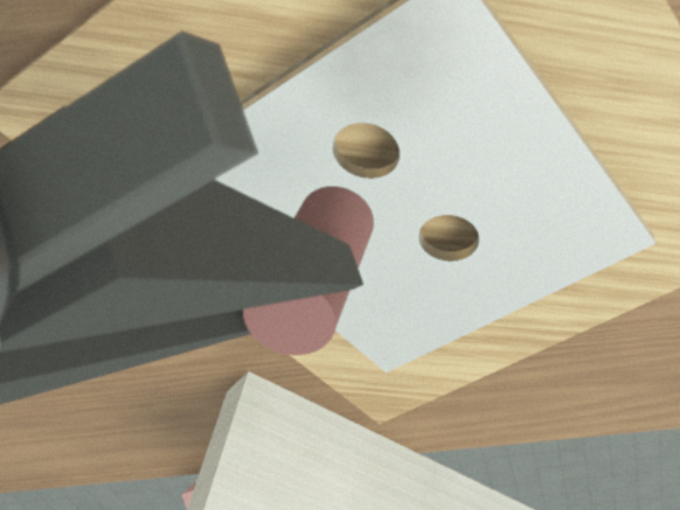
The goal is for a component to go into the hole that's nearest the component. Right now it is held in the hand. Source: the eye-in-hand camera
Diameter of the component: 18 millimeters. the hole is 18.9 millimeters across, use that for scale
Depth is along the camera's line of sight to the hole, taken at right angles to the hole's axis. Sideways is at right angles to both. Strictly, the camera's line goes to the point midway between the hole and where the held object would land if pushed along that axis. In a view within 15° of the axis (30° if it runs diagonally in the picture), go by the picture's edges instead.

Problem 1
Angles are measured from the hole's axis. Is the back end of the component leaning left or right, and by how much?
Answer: Left, 5°
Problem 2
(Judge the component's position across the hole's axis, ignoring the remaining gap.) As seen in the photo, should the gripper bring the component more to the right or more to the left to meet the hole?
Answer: It should bring it more to the right.
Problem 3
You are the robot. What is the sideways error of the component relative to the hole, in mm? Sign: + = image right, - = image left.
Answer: -3.0 mm
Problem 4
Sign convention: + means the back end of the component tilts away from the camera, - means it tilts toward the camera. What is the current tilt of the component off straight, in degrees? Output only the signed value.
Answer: -10
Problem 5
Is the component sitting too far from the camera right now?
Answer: No
